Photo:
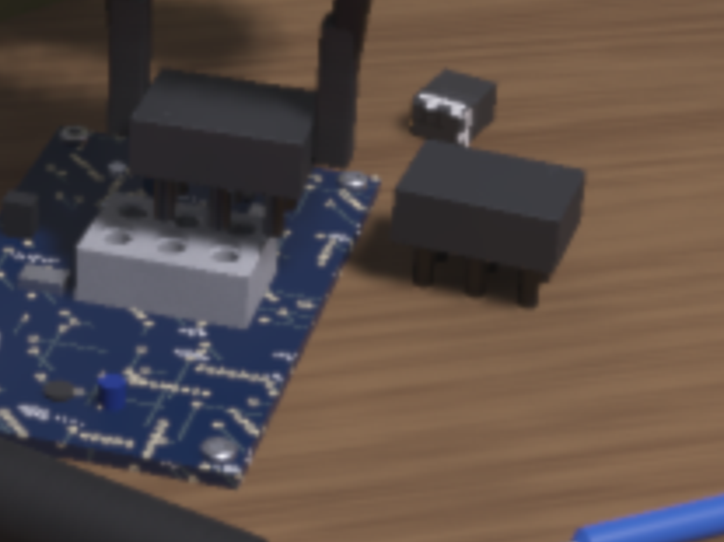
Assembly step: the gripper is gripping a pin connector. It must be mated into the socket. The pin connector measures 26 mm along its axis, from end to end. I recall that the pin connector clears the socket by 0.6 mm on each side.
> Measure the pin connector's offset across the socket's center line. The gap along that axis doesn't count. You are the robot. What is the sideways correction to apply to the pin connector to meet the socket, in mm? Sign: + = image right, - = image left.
-9.9 mm

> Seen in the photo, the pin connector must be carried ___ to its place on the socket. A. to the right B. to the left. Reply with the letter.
B
